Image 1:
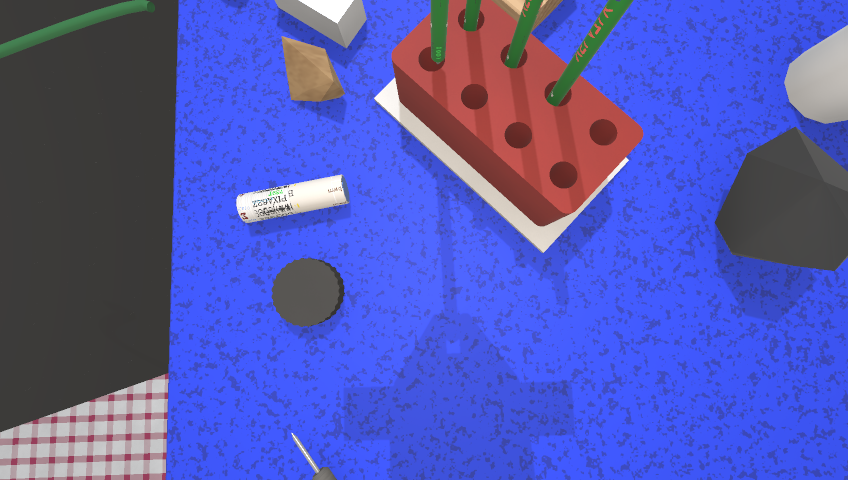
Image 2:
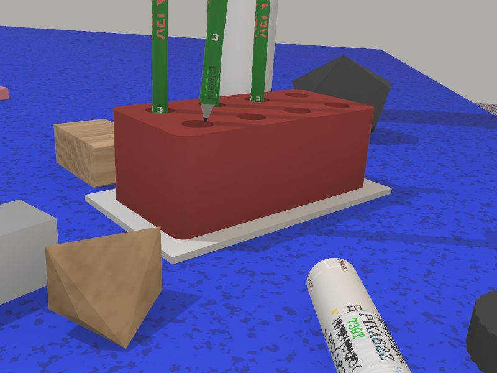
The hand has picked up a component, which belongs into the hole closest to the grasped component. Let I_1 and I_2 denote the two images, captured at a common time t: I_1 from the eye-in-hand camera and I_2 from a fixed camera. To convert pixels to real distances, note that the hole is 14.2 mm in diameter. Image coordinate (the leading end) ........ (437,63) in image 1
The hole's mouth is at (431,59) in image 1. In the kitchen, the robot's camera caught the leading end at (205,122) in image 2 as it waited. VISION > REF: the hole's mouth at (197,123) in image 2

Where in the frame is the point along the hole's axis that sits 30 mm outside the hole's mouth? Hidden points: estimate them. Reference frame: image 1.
(431,20)

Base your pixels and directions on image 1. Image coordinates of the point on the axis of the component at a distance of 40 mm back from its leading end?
(439,17)

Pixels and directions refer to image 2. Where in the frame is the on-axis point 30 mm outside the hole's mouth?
(199,53)

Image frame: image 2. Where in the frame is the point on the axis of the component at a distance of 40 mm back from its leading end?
(215,28)

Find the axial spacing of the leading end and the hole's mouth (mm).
0.2 mm

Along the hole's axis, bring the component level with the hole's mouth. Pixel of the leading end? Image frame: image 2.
(205,122)

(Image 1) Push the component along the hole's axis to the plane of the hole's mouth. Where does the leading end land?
(437,64)

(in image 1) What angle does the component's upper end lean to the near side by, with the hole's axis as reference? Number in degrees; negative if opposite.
5

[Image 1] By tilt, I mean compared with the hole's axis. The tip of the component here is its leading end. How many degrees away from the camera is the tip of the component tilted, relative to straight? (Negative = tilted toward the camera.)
5°

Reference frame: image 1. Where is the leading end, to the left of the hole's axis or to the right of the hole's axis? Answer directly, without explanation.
Right

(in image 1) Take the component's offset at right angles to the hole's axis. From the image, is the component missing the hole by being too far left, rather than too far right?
No

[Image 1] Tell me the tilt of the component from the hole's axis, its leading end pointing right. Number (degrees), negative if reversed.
0

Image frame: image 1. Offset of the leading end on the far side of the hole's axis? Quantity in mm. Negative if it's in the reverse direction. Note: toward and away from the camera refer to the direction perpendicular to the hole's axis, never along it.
-2.8

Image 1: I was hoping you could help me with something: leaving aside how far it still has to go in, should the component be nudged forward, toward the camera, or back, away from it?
back

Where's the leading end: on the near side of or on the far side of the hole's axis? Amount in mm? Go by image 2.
Far side, 2.7 mm
